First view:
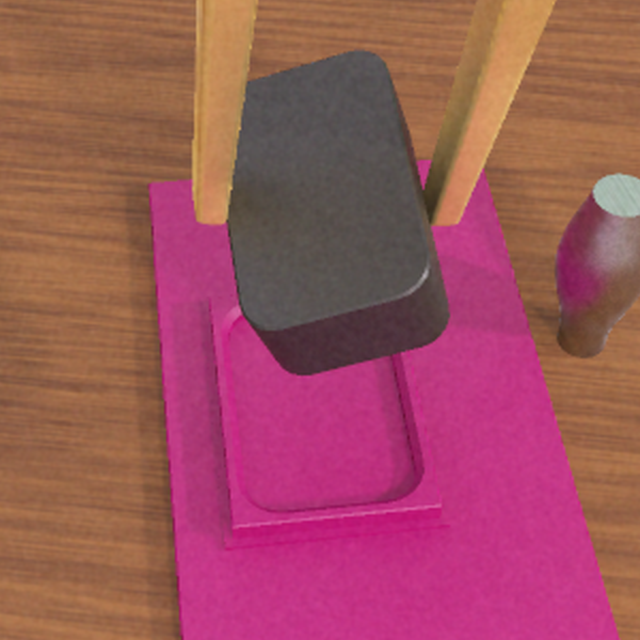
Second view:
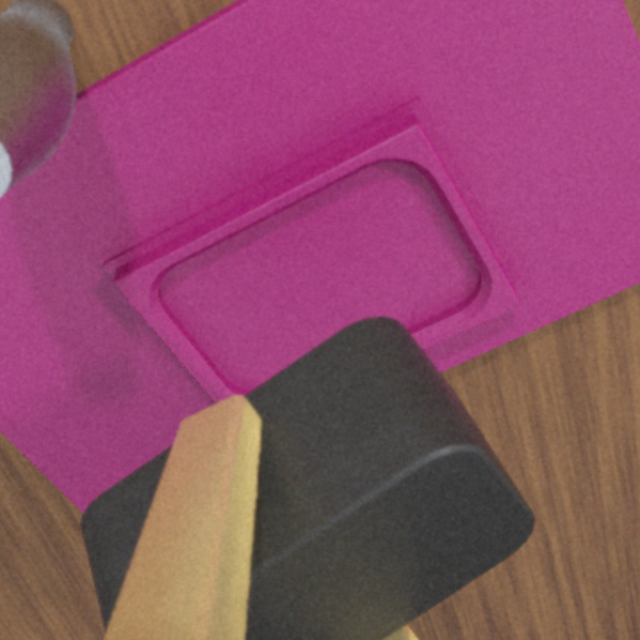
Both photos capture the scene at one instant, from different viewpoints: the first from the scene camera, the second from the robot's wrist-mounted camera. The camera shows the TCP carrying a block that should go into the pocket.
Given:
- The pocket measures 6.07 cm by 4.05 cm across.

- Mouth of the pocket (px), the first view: x=318, y=395
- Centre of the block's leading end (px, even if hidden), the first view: x=343, y=241
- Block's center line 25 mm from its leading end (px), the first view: x=315, y=185
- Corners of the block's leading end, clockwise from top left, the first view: x=244, y=155, x=402, y=110, x=453, y=337, x=281, y=381
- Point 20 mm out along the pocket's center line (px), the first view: x=320, y=344
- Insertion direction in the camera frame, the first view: [0.00, 0.59, 0.81]
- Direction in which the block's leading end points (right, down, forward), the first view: [0.26, 0.35, 0.90]
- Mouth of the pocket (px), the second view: x=320, y=295
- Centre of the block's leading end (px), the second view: x=279, y=460
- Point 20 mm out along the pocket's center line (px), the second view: x=326, y=358
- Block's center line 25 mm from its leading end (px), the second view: x=339, y=597
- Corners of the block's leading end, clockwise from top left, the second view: x=64, y=518, x=381, y=301, x=464, y=409, x=194, y=591
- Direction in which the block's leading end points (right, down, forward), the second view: [-0.36, -0.60, 0.72]
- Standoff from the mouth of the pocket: 4.64 cm
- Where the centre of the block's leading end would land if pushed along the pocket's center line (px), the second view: x=275, y=291
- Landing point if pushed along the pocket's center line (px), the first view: x=337, y=369

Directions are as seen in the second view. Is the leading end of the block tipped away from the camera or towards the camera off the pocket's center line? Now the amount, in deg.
Towards, 10°

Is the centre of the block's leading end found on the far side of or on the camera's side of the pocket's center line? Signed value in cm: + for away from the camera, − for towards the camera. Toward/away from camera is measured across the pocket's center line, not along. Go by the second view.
-0.16

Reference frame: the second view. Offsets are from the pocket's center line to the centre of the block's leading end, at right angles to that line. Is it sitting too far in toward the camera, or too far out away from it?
Too far in toward the camera

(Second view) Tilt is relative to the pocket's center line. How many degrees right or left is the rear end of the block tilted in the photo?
19° right.

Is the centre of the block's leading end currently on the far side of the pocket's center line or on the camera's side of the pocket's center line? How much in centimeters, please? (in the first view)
Far side, 0.82 cm

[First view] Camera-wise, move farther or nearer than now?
Nearer
